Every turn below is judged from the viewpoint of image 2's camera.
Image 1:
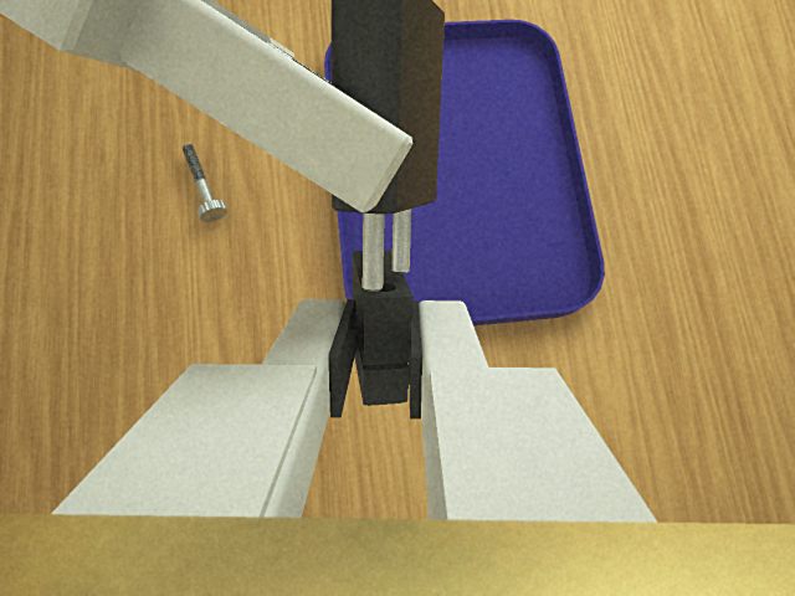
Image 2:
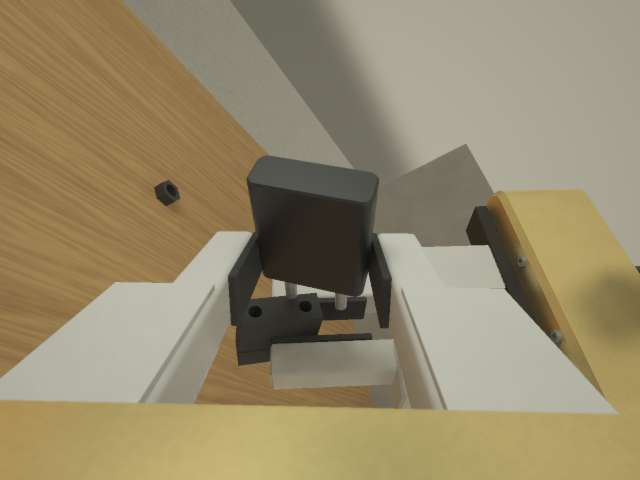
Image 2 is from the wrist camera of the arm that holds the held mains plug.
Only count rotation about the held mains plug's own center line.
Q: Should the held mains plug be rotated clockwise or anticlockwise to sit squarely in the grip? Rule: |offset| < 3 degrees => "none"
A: anticlockwise
